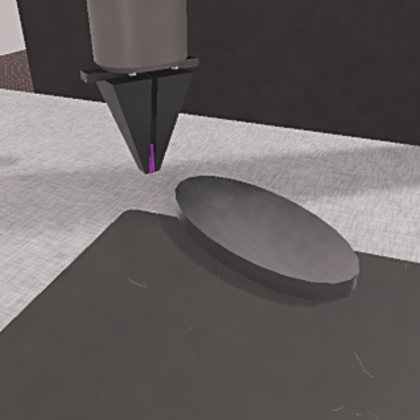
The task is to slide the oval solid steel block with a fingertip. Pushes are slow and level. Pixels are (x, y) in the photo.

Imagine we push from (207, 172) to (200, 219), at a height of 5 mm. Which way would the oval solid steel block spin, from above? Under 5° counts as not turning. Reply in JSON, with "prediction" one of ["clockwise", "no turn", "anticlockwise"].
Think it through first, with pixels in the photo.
In the photo, it goes mostly down.
The center of mass is at (254, 227).
The push's line passes left of the center of mass.
Pushing down, left of the center of mass, turns it counterclockwise.
Answer: {"prediction": "anticlockwise"}
